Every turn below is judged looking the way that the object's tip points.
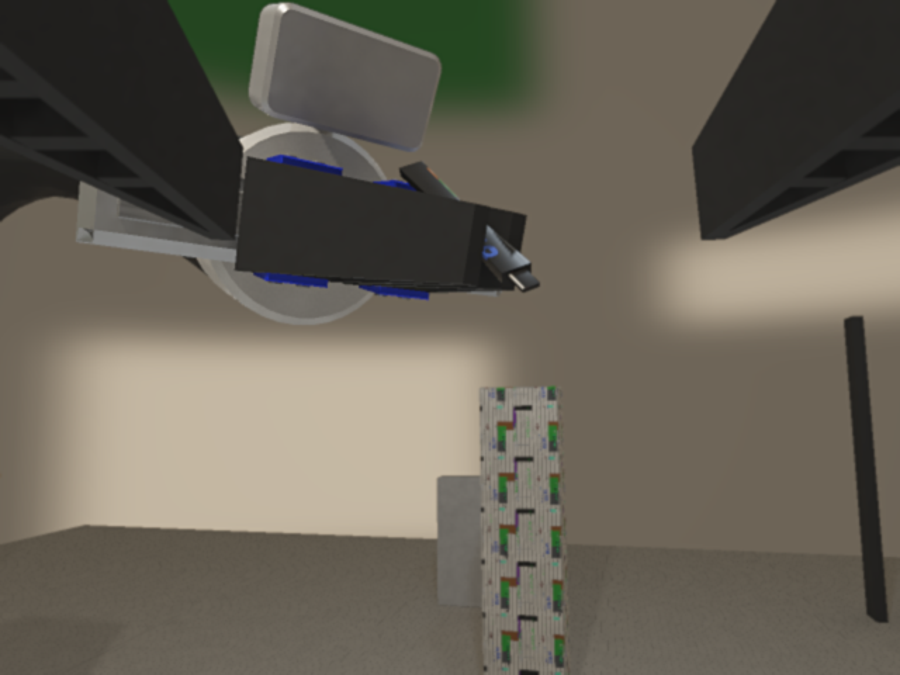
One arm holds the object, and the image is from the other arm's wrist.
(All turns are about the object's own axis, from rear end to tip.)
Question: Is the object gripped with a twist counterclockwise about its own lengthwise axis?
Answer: No

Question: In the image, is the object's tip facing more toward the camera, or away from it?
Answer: Toward

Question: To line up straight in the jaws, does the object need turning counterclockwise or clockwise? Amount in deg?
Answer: Counterclockwise, 29°
